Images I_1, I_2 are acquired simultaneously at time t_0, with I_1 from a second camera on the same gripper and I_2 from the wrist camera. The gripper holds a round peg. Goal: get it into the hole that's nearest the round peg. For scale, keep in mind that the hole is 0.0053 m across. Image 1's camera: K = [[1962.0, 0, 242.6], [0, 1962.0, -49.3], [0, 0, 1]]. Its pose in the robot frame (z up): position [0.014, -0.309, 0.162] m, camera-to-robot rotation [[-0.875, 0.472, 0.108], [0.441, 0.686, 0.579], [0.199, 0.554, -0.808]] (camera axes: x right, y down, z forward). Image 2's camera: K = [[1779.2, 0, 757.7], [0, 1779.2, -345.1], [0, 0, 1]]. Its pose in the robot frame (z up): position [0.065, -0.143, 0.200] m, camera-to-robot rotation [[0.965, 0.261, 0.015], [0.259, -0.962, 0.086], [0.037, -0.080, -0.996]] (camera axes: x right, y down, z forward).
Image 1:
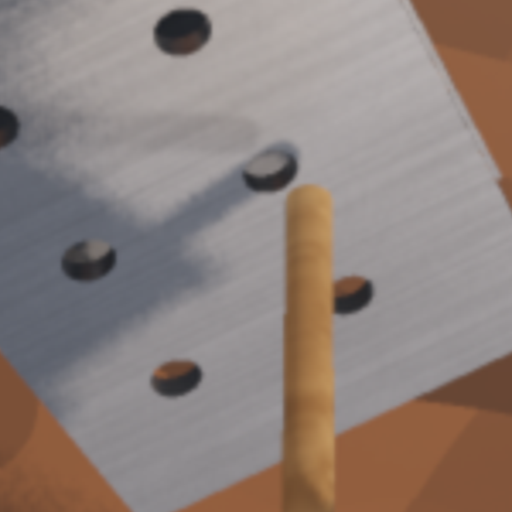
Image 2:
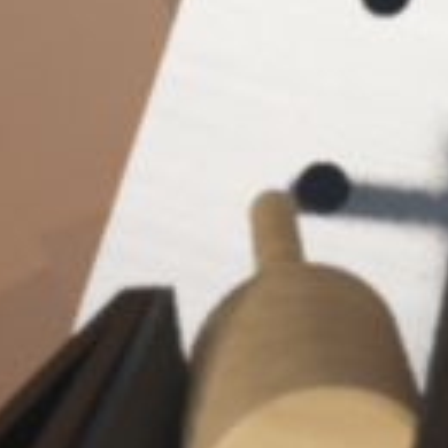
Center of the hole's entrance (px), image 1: (270, 171)
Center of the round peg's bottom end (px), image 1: (309, 199)
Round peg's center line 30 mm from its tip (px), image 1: (308, 494)
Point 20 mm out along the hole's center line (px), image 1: (319, 323)
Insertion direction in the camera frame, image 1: [-0.20, -0.55, 0.81]
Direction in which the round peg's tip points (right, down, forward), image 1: [0.03, -0.68, 0.73]
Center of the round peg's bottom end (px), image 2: (272, 211)
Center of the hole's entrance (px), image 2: (322, 188)
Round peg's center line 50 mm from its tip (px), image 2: (302, 414)
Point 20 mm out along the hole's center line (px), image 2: (273, 240)
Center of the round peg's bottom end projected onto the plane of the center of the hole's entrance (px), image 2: (289, 193)
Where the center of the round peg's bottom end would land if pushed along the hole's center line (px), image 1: (291, 149)
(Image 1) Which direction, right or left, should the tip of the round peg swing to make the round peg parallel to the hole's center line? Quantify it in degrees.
Left, 14.7°
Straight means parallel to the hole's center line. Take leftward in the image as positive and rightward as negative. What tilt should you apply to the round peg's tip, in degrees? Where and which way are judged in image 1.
14.7°
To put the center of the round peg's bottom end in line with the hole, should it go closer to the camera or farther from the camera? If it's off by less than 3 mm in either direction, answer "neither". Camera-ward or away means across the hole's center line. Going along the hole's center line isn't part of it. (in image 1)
neither
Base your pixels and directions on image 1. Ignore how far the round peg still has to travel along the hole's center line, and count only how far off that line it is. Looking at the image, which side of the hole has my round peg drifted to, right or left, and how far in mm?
Right, 2.5 mm
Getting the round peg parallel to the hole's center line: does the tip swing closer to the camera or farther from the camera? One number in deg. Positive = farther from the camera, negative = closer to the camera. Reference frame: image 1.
5.1
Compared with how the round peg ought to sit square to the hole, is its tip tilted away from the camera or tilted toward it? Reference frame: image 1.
Toward it
